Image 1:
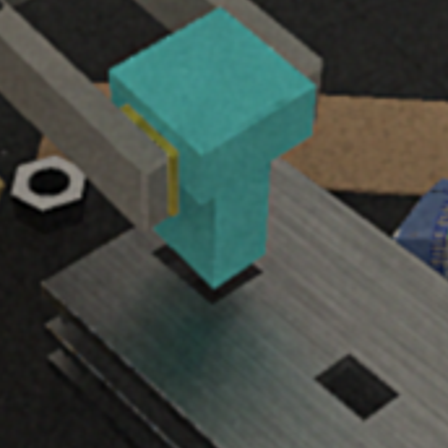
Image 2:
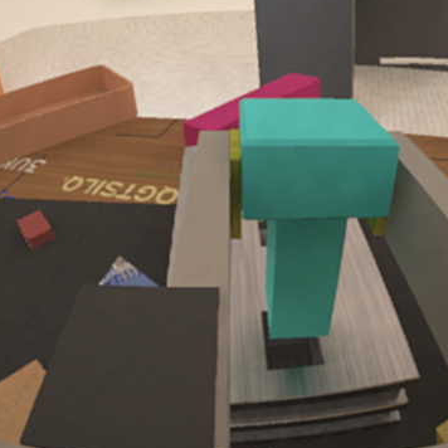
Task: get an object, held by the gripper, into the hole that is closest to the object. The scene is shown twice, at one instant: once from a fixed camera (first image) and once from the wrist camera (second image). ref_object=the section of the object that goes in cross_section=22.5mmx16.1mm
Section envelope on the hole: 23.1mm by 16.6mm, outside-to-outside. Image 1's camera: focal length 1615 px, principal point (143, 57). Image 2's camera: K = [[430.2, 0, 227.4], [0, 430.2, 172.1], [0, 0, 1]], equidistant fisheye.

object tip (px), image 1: (209, 241)
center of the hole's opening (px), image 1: (206, 262)
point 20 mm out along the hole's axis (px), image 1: (206, 203)
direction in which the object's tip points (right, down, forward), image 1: [0.02, 0.70, 0.71]
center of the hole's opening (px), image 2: (291, 336)
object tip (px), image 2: (295, 309)
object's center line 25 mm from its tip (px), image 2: (301, 238)
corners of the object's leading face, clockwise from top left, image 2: (265, 285), (316, 283), (328, 335), (270, 338)
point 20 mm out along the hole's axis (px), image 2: (292, 292)
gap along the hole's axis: 9.9 mm
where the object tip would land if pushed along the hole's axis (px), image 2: (294, 330)
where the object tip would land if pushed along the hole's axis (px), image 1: (209, 270)
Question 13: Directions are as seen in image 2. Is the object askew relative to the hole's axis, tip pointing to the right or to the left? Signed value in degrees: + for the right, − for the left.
-3.3
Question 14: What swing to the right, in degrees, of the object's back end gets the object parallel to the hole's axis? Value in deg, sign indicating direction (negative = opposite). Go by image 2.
-3.3
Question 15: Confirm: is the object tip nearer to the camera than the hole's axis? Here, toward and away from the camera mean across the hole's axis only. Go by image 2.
no
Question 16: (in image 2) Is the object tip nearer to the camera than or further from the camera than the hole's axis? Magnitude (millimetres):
2.7 mm further
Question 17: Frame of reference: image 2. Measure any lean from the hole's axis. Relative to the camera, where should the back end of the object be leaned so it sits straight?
Toward the camera
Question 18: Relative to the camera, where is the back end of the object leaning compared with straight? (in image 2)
Away from the camera
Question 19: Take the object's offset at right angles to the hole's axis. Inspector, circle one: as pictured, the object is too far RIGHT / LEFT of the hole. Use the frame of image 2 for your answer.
Right
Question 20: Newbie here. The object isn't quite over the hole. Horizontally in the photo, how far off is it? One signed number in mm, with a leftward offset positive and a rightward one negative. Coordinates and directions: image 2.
-0.9 mm
